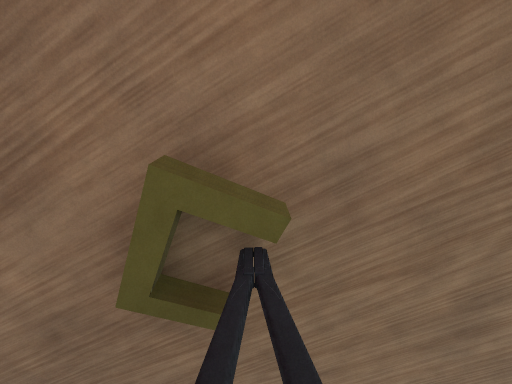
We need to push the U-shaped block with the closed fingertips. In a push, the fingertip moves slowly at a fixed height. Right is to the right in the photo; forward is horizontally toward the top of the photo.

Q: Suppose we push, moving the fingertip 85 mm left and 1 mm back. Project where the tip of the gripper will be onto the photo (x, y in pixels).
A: (118, 258)

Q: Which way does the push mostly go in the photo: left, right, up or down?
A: left

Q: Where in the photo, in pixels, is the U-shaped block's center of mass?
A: (184, 252)

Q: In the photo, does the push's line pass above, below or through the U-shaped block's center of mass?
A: Through it

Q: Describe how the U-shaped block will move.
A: It slides along with almost no turn.

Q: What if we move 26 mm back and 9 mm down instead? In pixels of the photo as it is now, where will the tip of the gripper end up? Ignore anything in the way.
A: (253, 272)

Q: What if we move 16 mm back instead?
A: (253, 272)

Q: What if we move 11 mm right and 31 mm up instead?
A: (277, 297)

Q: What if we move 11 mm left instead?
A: (236, 254)

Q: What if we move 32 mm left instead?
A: (203, 255)

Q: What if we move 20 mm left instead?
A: (222, 255)
